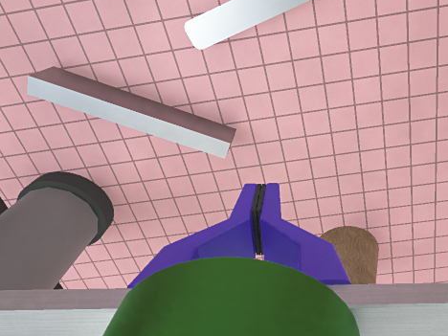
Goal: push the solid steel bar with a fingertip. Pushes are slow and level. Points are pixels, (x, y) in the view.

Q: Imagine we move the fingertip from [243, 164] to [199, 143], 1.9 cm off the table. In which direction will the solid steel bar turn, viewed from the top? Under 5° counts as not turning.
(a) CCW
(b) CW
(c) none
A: c
